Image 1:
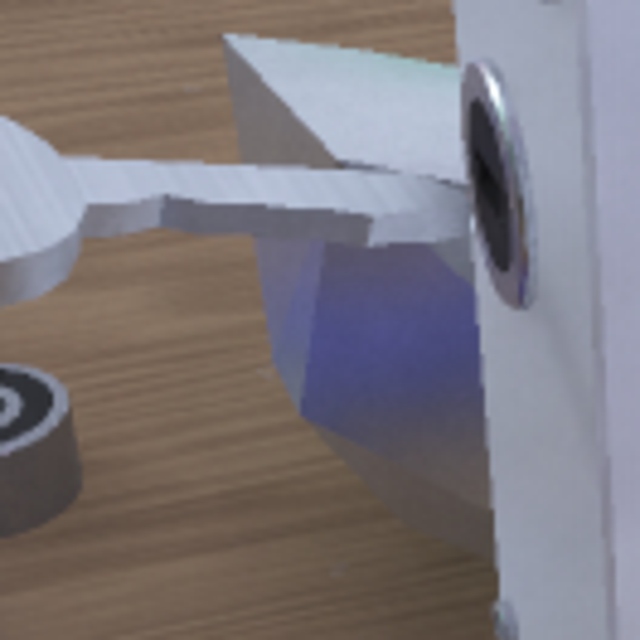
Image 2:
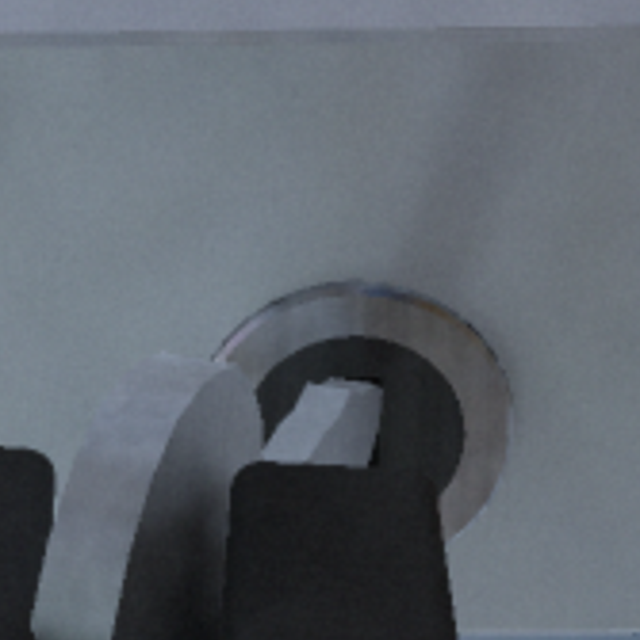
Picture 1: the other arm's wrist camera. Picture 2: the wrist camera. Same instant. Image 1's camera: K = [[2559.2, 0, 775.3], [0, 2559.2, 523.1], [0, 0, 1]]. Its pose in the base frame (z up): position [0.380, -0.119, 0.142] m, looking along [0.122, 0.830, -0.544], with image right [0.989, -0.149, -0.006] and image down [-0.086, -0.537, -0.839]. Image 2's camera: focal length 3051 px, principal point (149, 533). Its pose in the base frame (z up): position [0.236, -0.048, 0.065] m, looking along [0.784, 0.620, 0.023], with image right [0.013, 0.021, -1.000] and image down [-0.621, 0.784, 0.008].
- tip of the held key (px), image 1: (464, 213)
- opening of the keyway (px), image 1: (489, 185)
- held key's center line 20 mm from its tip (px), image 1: (210, 203)
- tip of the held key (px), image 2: (359, 404)
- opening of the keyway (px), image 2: (353, 437)
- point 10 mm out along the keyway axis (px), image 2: (360, 512)
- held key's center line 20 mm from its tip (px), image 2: (274, 500)
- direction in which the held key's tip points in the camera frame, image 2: [0.29, -0.30, 0.91]
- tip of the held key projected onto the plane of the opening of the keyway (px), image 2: (357, 384)
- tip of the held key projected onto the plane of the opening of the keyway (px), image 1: (501, 207)
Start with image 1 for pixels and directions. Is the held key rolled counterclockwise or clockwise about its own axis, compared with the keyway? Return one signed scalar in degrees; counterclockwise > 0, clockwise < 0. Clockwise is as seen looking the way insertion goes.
-4
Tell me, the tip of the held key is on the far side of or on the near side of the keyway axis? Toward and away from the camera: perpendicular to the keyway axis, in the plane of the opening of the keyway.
near side
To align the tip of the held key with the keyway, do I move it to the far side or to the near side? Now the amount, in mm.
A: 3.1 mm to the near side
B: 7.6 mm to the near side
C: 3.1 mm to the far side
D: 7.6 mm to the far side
C
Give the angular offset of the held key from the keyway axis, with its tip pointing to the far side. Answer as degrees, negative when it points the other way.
16
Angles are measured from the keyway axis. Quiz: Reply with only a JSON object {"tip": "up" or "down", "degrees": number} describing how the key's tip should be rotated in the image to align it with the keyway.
{"tip": "up", "degrees": 10}
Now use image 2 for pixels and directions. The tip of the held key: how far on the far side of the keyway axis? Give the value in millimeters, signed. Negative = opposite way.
-3.5
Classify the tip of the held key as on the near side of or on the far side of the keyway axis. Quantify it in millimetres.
3.5 mm to the near side
